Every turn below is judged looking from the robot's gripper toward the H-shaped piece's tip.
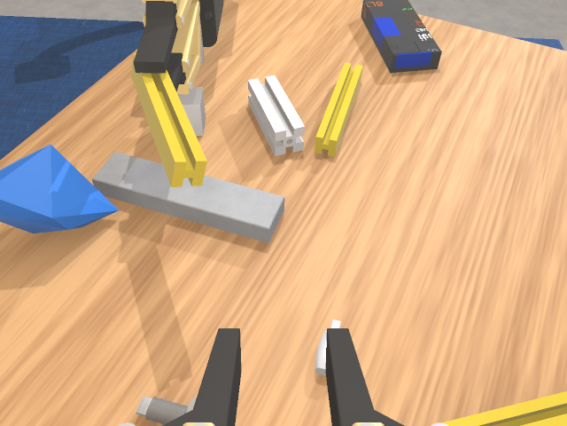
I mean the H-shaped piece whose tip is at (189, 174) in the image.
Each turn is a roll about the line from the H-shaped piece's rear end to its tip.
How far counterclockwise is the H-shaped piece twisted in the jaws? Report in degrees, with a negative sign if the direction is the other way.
14

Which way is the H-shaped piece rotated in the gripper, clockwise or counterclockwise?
Counterclockwise
